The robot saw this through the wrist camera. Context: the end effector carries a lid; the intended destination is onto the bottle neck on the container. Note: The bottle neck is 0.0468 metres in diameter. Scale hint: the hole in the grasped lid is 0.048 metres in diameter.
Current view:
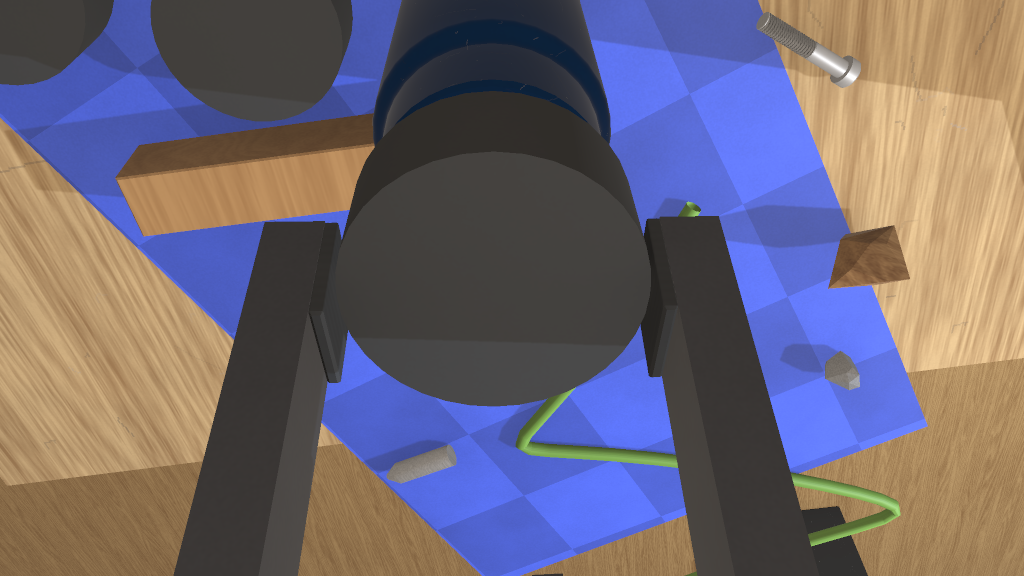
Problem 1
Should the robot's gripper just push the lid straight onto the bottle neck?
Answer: Yes. It's lined up and straight, so guide it straight on.
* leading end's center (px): (493, 222)
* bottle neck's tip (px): (492, 193)
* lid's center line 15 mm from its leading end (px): (493, 267)
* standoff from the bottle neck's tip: 11 mm
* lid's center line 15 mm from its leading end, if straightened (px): (493, 268)
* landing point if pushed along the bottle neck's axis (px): (493, 192)
